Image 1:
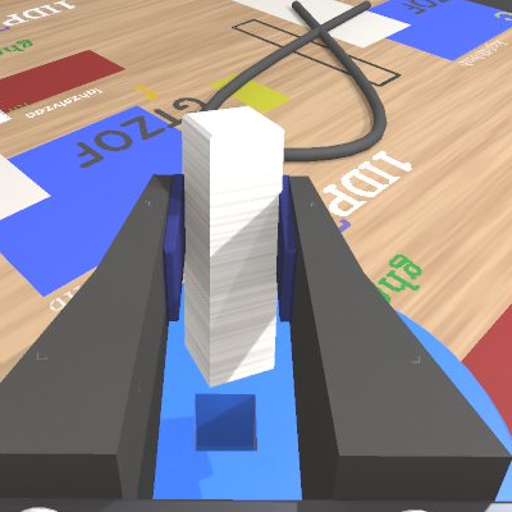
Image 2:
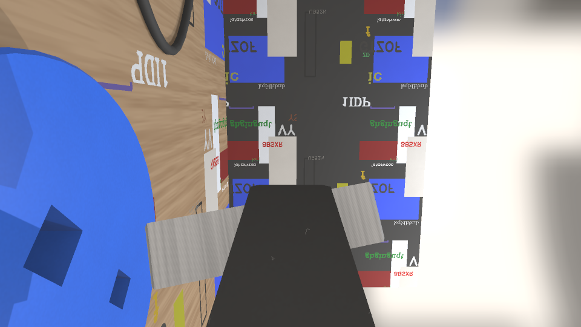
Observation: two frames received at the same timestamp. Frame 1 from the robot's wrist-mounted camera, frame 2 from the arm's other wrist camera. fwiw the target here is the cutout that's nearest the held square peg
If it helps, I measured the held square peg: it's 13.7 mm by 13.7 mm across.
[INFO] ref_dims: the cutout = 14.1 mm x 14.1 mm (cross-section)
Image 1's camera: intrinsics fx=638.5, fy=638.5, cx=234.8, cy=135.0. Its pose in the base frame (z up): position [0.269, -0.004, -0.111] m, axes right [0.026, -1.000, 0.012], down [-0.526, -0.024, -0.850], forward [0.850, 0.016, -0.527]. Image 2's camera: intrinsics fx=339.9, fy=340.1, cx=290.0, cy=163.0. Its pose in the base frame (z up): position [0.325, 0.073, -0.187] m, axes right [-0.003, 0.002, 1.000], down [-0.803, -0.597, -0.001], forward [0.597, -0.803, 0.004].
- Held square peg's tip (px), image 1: x=228, y=359
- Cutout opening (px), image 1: x=224, y=421
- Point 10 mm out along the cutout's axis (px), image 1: x=225, y=392
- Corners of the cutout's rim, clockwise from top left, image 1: x=195, y=393, x=255, y=394, x=257, y=451, x=191, y=451
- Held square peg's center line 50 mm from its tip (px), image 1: x=231, y=125
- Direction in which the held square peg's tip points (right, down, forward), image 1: [-0.02, 0.94, 0.34]
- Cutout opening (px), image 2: x=56, y=246
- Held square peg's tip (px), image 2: x=156, y=254
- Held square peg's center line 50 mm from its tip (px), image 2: x=365, y=213
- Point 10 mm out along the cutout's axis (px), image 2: x=100, y=246
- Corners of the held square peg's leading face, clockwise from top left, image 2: x=145, y=227, x=161, y=228, x=167, y=278, x=151, y=286
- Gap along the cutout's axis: 23.1 mm
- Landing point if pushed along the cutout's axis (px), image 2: x=55, y=254
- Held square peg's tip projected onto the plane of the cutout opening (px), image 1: x=227, y=428
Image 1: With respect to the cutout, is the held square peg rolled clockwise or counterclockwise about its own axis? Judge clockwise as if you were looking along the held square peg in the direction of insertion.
Counterclockwise
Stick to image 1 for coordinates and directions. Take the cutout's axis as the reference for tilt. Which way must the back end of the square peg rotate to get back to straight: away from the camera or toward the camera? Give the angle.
Toward the camera, 12.0°
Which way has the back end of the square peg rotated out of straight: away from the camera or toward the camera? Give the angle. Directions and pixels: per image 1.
Away from the camera, 12.0°
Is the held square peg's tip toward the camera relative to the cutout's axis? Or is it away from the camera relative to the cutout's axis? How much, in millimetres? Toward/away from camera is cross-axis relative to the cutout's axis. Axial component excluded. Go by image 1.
Toward, 1.7 mm
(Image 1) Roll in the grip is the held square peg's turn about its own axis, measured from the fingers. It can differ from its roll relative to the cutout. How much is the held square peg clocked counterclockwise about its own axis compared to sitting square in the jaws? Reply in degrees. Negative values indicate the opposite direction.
24.0
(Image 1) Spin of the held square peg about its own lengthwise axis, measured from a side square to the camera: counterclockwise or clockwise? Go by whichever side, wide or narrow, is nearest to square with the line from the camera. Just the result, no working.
Counterclockwise
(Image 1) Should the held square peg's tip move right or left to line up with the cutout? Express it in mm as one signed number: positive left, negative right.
0.6
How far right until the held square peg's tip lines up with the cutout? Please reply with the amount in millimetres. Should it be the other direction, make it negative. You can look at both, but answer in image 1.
-0.6
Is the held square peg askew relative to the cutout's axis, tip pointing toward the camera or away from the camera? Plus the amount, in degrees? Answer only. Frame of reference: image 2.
Toward, 4.5°
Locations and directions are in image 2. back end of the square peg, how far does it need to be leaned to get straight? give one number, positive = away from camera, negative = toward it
-4.5°
